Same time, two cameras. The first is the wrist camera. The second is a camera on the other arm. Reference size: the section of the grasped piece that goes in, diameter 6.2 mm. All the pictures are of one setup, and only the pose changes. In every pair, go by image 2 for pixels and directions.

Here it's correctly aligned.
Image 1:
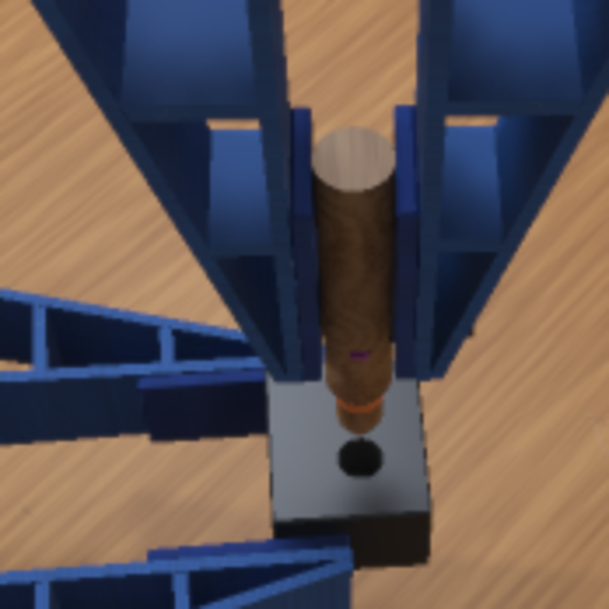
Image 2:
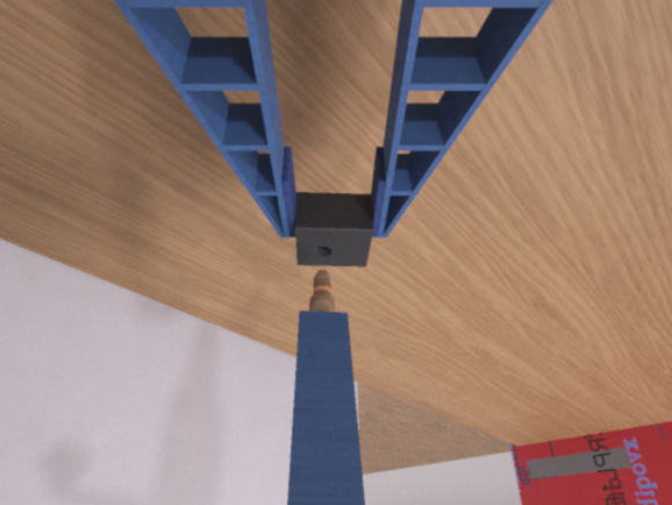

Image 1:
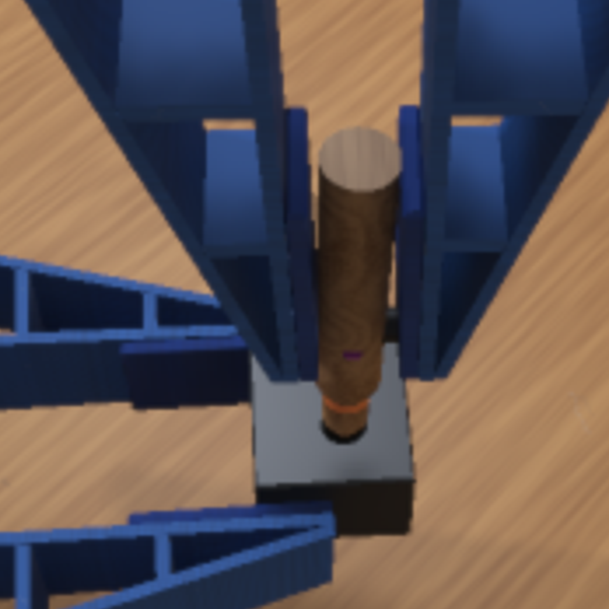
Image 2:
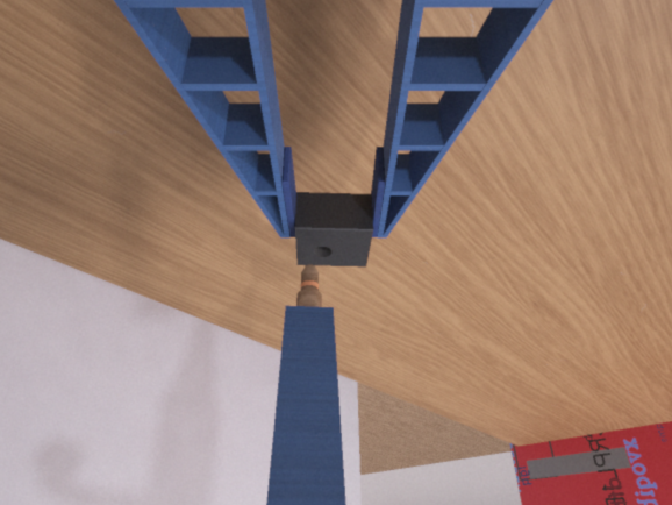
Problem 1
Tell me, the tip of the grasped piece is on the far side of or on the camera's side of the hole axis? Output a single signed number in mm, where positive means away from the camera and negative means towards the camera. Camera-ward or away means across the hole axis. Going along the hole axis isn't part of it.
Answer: 0
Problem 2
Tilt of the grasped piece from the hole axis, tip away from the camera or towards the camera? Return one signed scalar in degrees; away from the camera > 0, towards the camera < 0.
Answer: -2
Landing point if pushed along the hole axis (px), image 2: [310, 251]
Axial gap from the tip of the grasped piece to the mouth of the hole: 7 mm

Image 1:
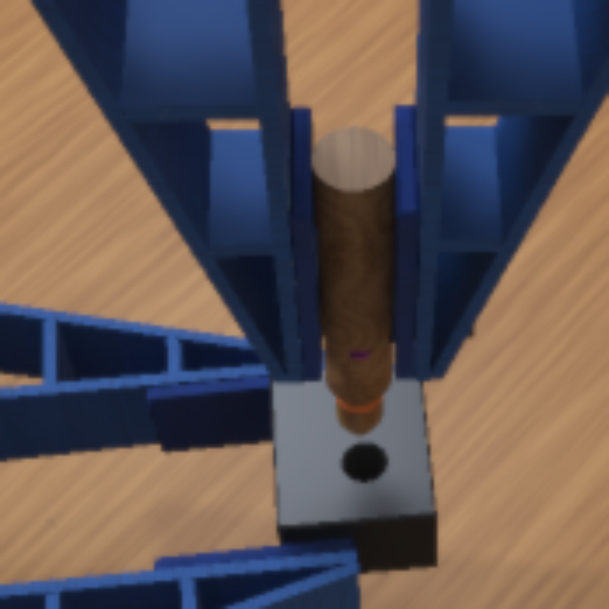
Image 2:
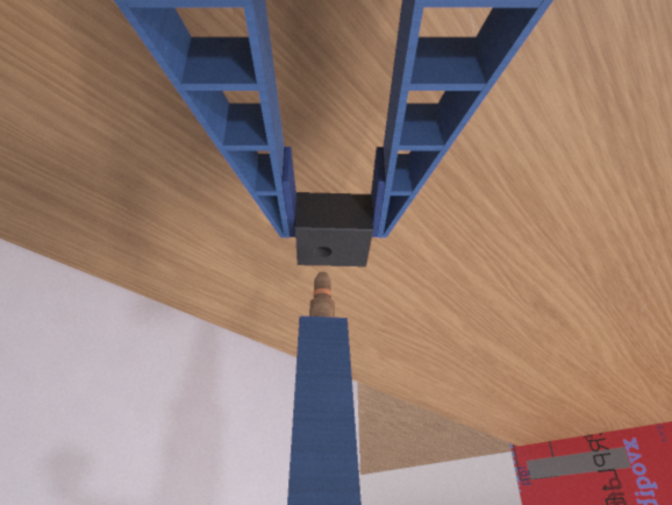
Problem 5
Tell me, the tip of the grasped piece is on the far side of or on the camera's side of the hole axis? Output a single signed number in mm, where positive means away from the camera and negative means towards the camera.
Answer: 0
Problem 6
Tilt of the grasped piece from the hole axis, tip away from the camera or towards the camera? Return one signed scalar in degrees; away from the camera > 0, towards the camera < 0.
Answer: -3
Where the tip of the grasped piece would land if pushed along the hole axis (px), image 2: [323, 251]
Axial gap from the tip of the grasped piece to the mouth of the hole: 10 mm

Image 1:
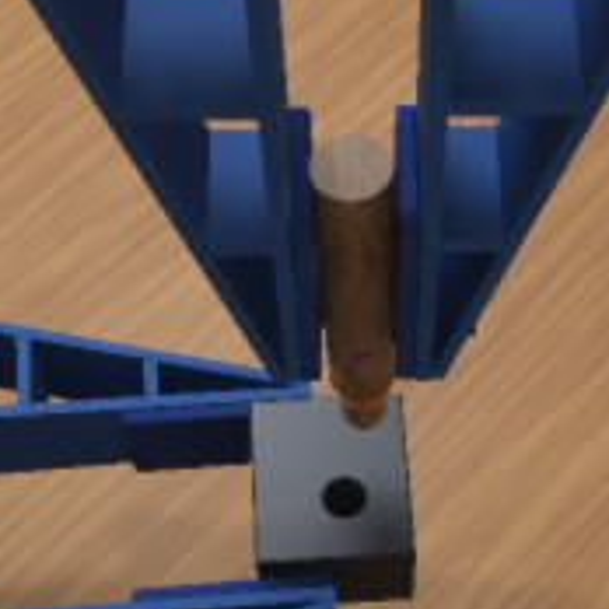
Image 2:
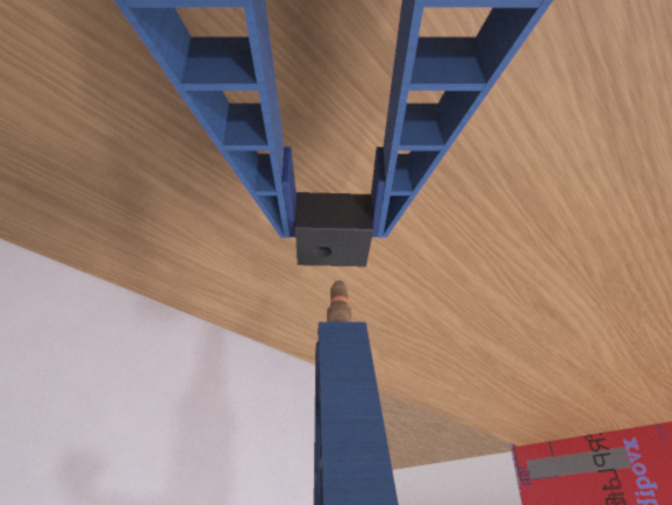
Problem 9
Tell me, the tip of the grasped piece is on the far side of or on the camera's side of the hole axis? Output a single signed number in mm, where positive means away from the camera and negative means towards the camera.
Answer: 4
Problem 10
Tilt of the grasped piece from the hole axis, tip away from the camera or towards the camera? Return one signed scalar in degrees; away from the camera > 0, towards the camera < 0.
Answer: 1
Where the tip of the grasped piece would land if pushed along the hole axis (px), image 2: [338, 257]
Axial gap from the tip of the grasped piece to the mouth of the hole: 11 mm

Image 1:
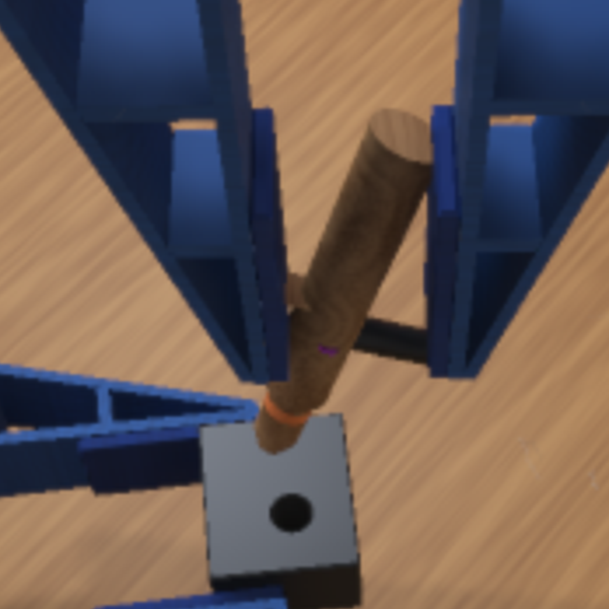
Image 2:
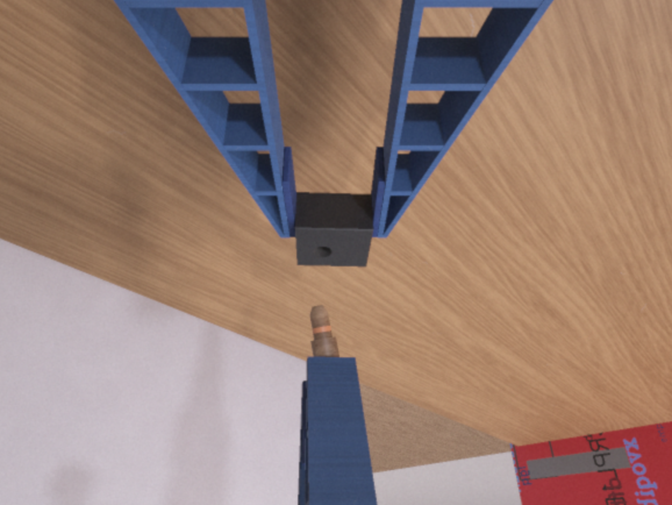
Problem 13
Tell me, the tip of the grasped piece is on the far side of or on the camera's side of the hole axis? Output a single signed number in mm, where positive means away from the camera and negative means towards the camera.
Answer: -2
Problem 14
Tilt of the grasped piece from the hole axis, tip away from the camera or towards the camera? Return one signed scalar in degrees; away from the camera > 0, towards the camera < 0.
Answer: -23
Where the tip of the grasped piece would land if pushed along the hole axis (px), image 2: [318, 249]
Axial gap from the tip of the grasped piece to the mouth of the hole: 23 mm

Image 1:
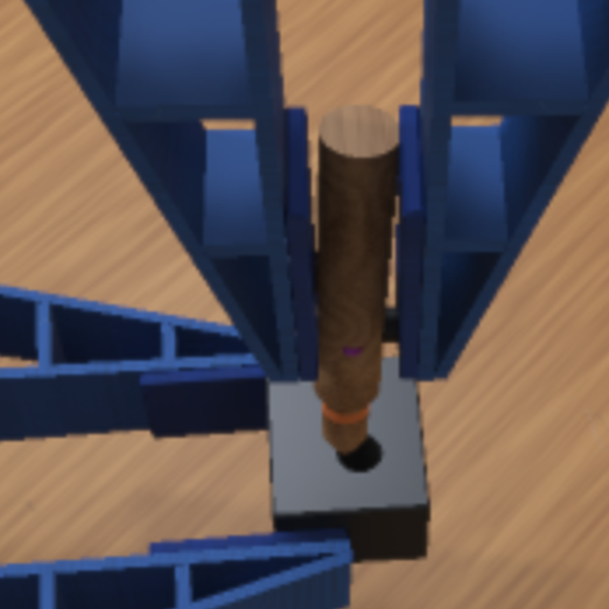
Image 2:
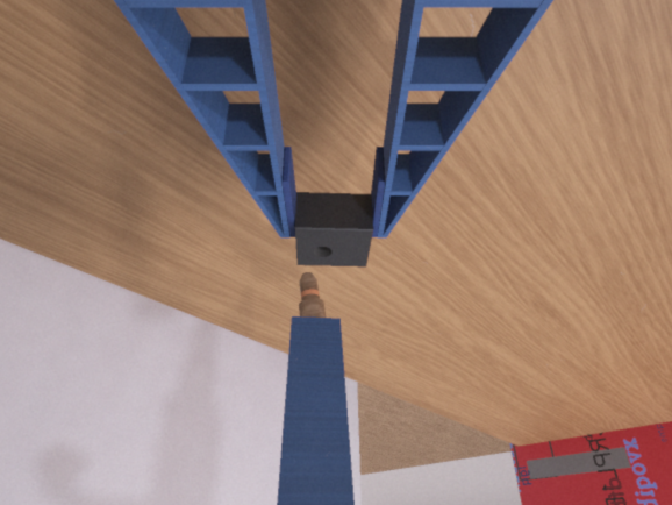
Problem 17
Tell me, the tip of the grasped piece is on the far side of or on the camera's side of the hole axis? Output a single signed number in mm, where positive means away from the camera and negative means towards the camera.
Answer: -2
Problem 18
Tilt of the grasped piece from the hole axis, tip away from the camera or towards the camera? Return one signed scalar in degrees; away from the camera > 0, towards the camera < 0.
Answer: -4
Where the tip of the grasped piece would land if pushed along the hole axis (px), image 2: [308, 247]
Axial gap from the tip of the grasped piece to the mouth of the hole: 11 mm
